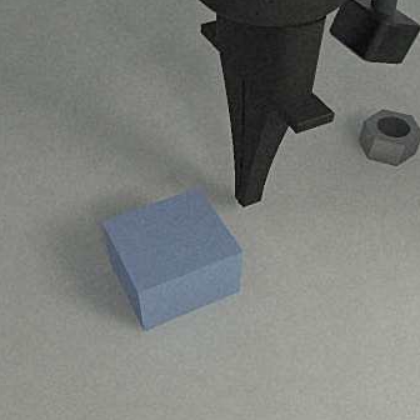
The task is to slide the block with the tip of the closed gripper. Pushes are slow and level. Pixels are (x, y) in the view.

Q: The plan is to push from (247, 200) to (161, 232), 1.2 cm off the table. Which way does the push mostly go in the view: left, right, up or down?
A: left

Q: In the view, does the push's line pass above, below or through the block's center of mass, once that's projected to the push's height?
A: Above it

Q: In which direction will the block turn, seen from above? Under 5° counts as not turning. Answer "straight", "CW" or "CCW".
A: CCW
